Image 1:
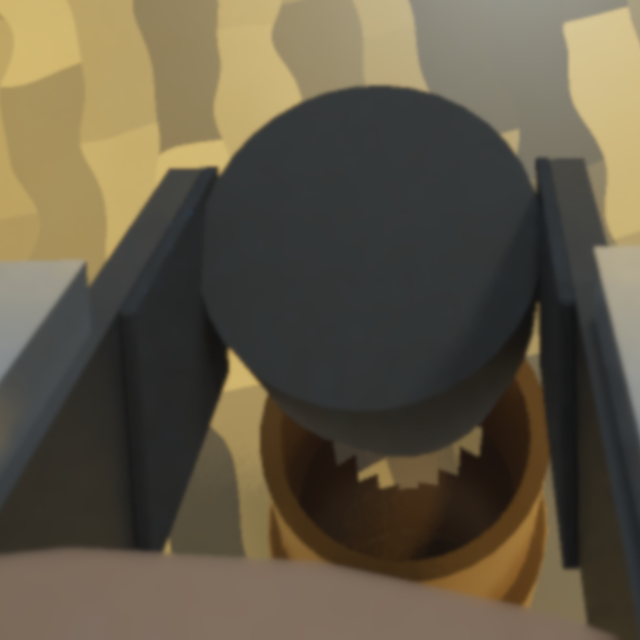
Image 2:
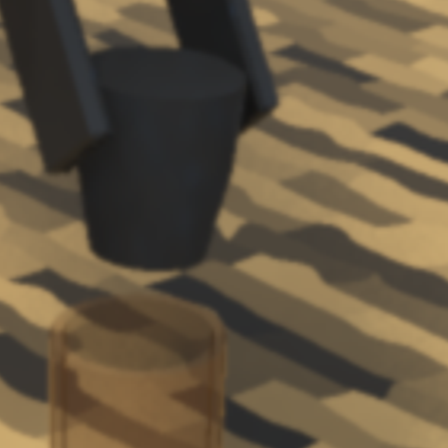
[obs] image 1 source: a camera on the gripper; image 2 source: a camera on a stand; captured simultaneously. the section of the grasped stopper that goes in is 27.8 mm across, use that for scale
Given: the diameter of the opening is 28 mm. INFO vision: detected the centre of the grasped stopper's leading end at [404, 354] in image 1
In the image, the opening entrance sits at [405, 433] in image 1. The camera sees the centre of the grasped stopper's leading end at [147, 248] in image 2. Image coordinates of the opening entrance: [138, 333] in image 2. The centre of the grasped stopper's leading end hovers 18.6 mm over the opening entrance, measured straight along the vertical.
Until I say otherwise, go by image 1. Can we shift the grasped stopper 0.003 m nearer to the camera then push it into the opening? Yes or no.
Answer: No. Tilt the grasped stopper's top 5° to the right, pivoting on its leading end. Then make that move, and push it straight in.
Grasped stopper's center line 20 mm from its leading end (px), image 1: [384, 289]
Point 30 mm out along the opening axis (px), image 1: [403, 343]
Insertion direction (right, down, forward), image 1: [-0.03, 0.49, 0.87]
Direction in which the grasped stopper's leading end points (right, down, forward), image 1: [0.05, 0.46, 0.89]
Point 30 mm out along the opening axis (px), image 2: [140, 184]
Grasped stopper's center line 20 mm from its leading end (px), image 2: [156, 142]
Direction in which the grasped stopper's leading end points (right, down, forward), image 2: [-0.08, 0.89, 0.45]
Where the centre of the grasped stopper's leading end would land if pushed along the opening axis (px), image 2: [145, 340]
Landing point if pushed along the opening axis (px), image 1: [406, 408]

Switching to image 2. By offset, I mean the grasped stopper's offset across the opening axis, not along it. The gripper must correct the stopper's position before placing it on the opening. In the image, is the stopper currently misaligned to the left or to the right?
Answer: To the right
